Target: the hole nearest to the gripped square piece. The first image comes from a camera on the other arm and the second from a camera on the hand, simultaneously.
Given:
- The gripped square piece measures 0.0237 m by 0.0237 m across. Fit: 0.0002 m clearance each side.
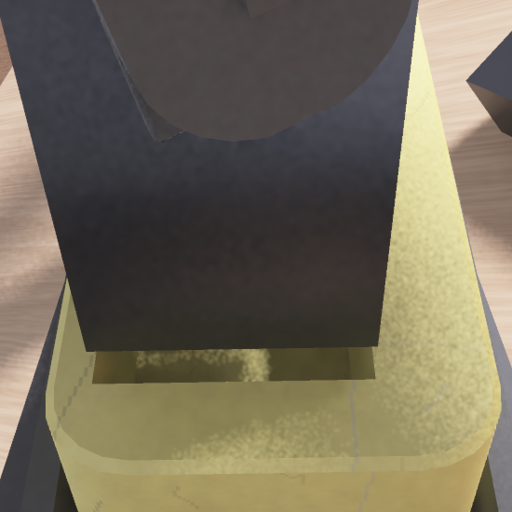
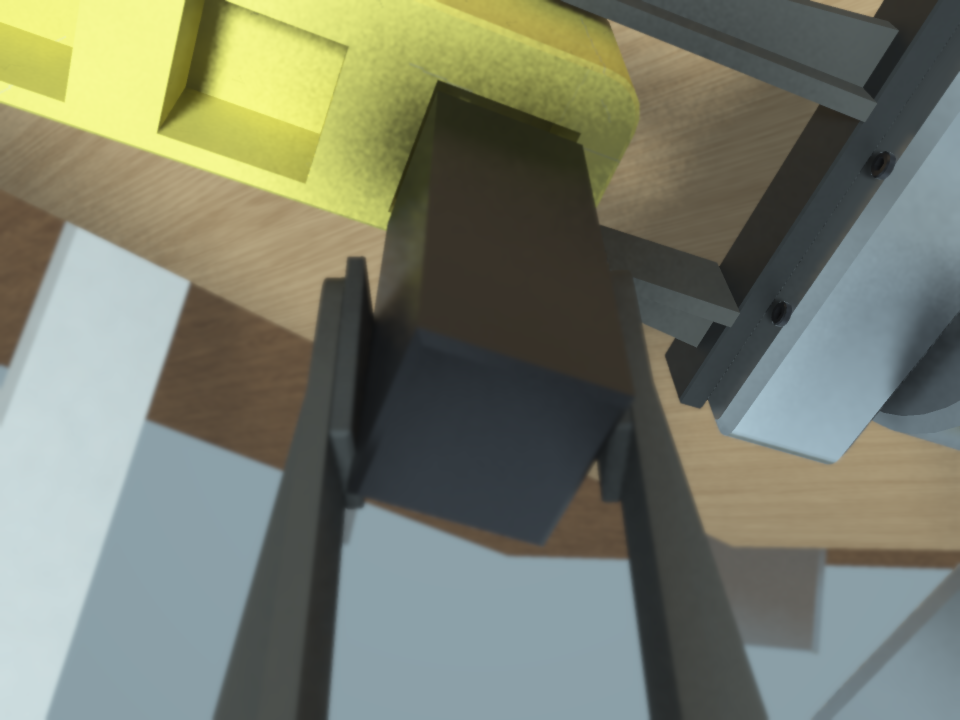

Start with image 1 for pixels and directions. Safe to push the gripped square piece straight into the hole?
Yes. It's lined up and straight, so guide it straight in.
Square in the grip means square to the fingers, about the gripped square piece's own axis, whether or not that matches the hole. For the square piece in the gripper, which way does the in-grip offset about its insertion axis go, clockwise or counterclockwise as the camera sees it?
clockwise
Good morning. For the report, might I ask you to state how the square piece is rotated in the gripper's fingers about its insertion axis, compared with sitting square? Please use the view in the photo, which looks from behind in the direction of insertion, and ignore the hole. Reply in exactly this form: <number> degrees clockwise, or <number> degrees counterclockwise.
23 degrees clockwise
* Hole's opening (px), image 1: [235, 275]
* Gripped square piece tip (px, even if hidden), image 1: [234, 252]
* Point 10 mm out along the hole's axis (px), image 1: [230, 197]
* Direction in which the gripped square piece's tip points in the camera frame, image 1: [0.02, 0.69, 0.72]
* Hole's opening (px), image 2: [482, 173]
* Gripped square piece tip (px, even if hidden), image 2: [482, 181]
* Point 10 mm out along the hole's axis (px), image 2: [483, 202]
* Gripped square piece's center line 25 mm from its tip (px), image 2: [483, 262]
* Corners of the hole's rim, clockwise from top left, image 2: [437, 79], [581, 133], [521, 256], [387, 211]
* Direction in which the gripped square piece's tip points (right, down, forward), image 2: [0.00, -0.59, 0.81]
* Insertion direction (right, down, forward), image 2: [-0.01, -0.59, 0.81]
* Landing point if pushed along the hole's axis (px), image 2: [482, 173]
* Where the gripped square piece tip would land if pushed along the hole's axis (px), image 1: [235, 274]
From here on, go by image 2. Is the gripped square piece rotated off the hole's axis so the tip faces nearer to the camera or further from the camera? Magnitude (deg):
0 deg
